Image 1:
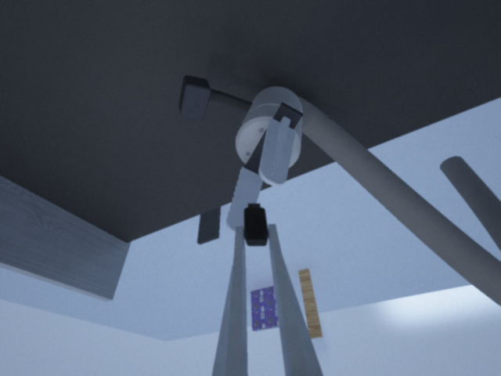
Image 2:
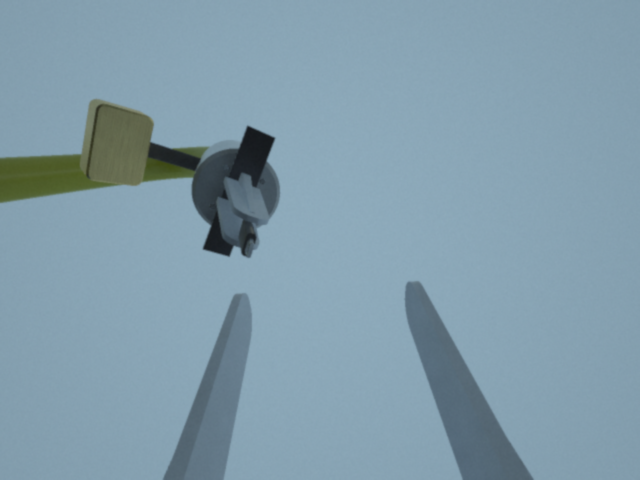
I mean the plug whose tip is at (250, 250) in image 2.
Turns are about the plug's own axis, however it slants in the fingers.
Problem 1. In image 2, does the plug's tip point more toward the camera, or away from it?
toward
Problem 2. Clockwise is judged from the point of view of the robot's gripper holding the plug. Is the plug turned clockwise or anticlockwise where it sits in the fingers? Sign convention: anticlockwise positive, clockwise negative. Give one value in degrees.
-5
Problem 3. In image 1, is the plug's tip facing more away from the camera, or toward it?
away
